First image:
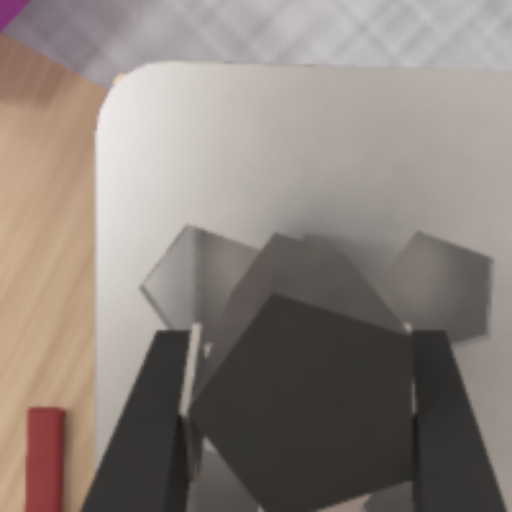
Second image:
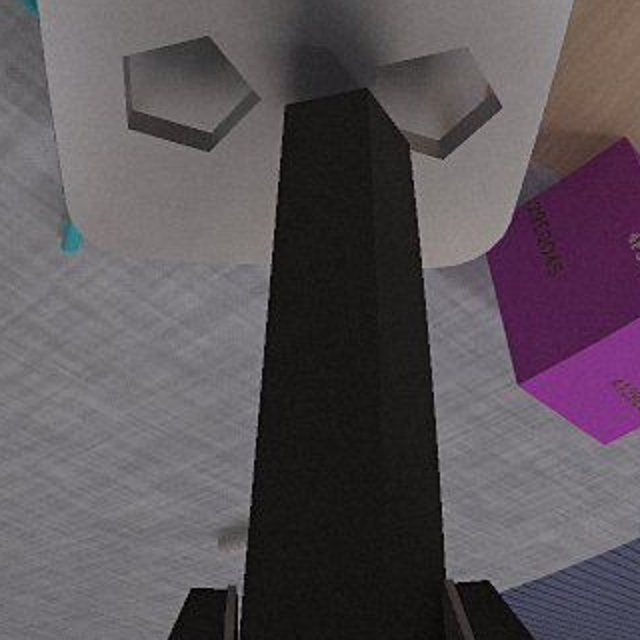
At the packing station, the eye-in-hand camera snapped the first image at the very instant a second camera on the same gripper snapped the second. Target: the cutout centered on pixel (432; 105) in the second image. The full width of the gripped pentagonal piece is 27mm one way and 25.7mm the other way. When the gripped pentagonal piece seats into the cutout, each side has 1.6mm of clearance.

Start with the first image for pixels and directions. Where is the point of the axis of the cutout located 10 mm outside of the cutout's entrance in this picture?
(202, 295)
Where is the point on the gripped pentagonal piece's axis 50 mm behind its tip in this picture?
(299, 324)
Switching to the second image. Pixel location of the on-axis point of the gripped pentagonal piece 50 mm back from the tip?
(340, 336)
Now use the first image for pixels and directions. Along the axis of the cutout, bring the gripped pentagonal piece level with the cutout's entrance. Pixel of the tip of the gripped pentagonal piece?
(296, 287)
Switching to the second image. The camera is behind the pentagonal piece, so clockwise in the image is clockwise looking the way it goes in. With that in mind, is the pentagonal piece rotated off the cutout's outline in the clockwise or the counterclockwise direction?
It's rotated off in the counterclockwise direction.
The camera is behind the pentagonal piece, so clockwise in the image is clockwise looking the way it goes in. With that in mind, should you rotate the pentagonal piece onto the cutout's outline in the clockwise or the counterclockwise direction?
Rotate it in the clockwise direction.
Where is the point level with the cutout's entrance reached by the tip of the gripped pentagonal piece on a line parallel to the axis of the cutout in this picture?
(337, 106)
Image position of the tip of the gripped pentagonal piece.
(340, 140)
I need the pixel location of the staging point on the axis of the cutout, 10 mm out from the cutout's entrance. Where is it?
(439, 133)
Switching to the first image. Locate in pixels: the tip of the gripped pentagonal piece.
(294, 292)
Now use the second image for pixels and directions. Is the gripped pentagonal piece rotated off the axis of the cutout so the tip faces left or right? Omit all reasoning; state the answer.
right
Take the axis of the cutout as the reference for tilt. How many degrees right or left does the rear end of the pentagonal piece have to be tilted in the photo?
3° right.
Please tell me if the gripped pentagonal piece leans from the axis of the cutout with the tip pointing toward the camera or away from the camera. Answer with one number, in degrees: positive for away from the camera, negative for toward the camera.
1
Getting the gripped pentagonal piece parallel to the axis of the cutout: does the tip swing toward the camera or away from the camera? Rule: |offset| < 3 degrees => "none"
none
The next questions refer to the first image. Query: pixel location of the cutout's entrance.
(207, 290)
